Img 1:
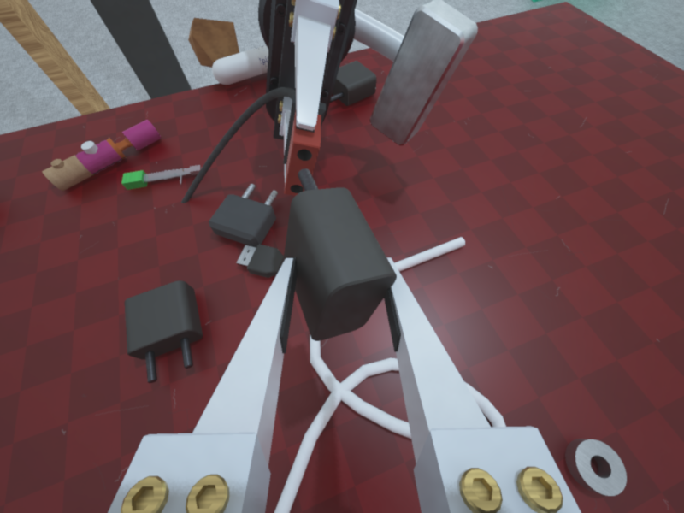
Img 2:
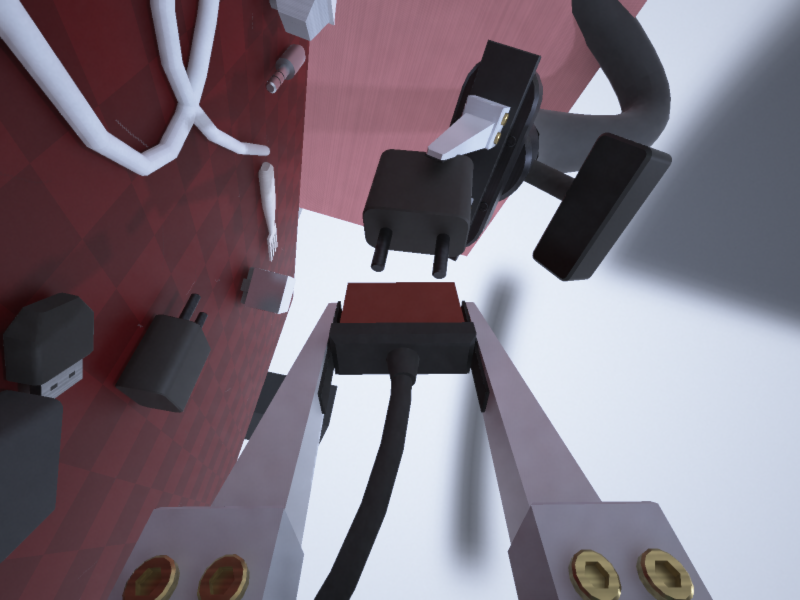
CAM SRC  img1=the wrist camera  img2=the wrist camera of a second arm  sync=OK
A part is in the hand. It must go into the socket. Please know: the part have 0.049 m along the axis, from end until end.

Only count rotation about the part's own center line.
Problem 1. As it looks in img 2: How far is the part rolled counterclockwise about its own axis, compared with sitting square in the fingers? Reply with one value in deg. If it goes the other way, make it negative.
+13
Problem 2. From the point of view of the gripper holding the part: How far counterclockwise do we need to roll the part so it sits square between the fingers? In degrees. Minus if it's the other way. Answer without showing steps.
+13
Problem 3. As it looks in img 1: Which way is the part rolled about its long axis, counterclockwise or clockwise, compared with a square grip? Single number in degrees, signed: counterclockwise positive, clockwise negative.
-13
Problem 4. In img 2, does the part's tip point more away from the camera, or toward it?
toward
